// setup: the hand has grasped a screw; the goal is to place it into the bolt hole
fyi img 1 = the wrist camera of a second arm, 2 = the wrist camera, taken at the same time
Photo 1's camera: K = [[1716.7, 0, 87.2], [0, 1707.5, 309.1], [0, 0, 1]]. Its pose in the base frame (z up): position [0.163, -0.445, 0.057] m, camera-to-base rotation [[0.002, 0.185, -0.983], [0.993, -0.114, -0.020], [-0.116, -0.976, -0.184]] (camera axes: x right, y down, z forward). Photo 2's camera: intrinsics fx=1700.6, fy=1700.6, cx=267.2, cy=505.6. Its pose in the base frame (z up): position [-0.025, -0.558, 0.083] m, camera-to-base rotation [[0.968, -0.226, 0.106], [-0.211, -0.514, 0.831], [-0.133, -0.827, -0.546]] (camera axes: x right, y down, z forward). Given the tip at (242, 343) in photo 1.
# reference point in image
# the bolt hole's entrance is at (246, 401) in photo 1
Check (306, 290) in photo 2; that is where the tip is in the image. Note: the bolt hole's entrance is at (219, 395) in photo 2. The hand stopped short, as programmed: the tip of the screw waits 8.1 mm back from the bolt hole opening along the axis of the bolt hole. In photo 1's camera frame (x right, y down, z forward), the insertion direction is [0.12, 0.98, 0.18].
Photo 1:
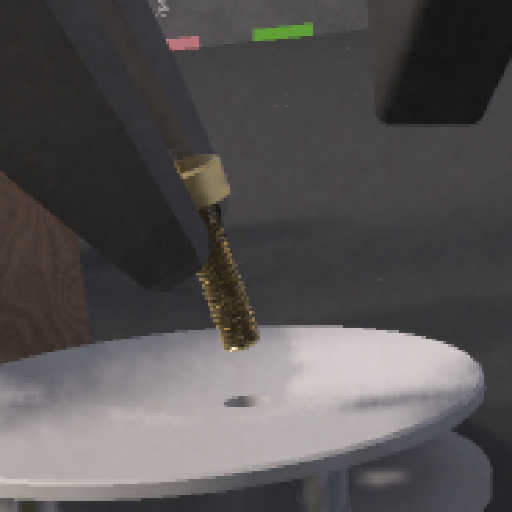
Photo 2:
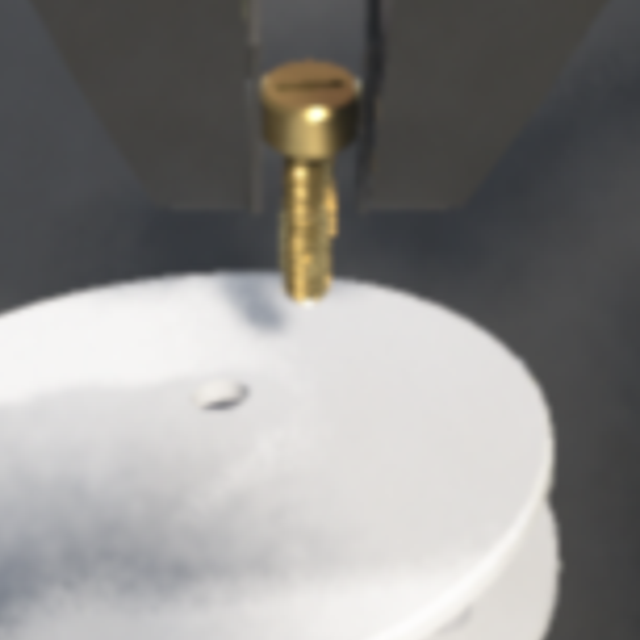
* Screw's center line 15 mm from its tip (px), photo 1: (194, 205)
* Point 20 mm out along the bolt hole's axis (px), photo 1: (227, 214)
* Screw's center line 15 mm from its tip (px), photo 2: (309, 132)
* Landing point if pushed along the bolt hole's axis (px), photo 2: (317, 375)
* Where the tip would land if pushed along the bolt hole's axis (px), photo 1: (250, 422)
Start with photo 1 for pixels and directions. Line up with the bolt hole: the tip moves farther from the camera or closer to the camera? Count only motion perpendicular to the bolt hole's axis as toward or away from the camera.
Farther
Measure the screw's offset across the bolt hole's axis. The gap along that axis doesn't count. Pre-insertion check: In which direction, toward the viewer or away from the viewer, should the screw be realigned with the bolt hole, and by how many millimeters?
Away from the viewer, 8 mm
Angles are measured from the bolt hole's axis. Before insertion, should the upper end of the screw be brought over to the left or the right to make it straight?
right
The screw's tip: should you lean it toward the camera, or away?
toward
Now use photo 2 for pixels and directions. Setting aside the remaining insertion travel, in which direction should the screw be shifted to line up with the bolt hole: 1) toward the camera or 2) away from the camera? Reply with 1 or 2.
1
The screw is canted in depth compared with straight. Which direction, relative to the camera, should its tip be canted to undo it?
Toward the camera
